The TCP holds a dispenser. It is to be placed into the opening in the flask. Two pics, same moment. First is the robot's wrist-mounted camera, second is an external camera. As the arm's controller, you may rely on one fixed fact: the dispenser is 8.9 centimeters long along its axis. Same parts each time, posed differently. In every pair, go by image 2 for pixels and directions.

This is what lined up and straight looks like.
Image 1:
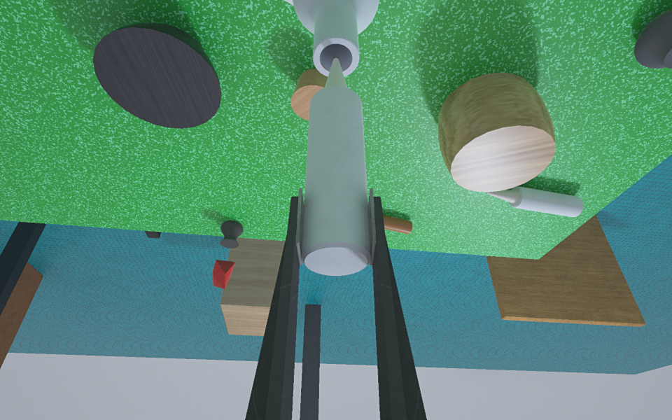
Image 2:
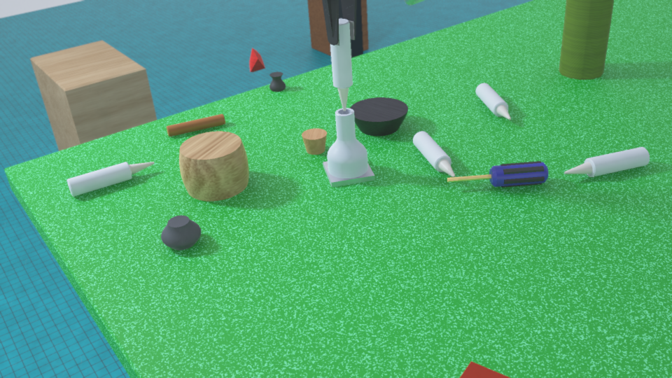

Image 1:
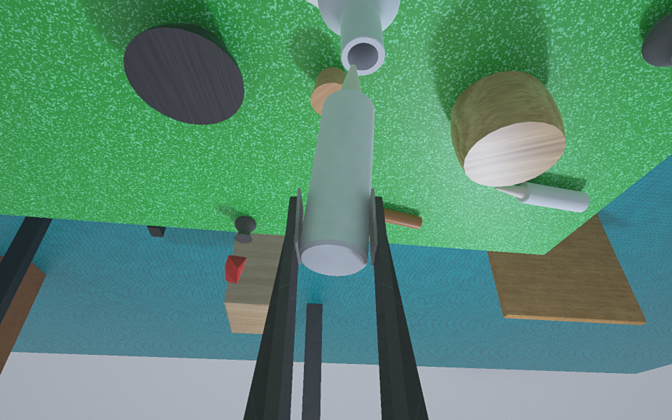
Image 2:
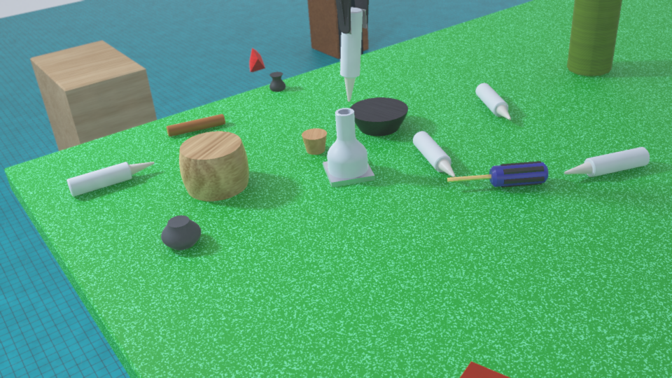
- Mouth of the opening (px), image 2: (344, 111)
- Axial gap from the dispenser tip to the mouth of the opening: 10.4 mm

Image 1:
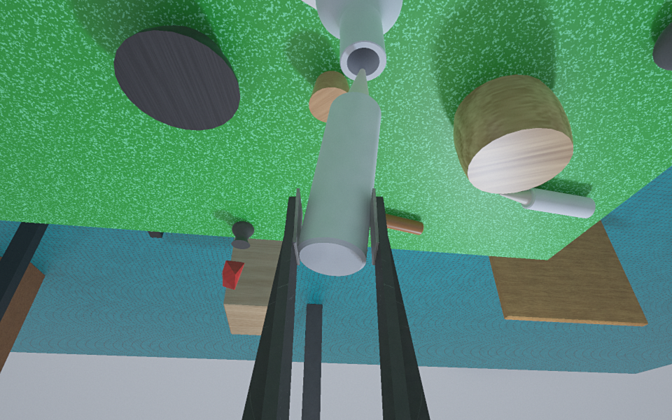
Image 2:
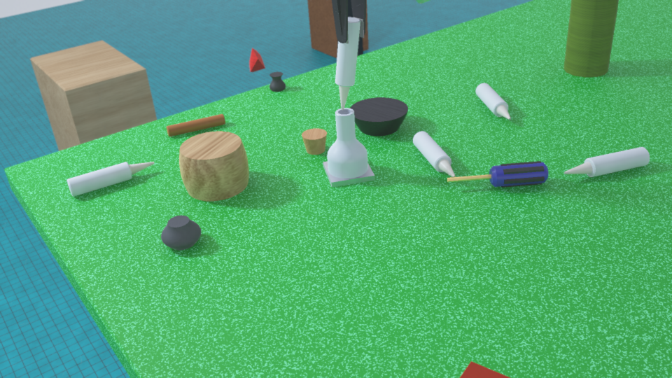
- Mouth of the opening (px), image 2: (344, 111)
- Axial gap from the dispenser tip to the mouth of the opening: 1.4 mm

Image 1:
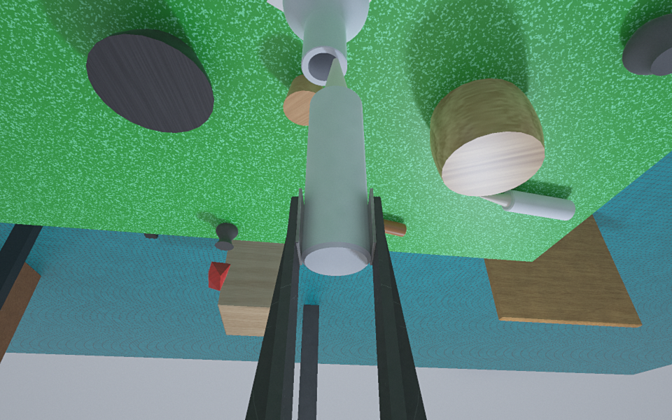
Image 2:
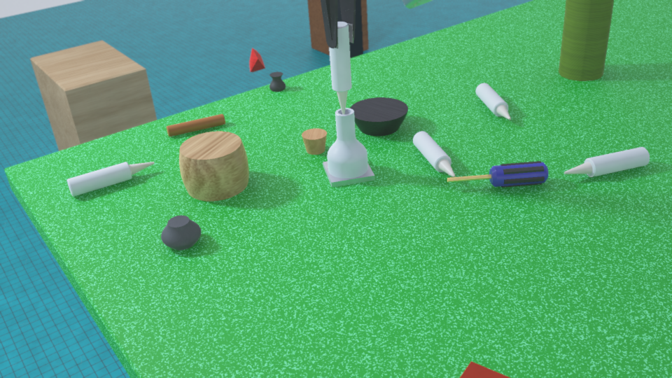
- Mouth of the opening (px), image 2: (344, 111)
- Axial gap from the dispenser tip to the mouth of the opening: 0.4 mm
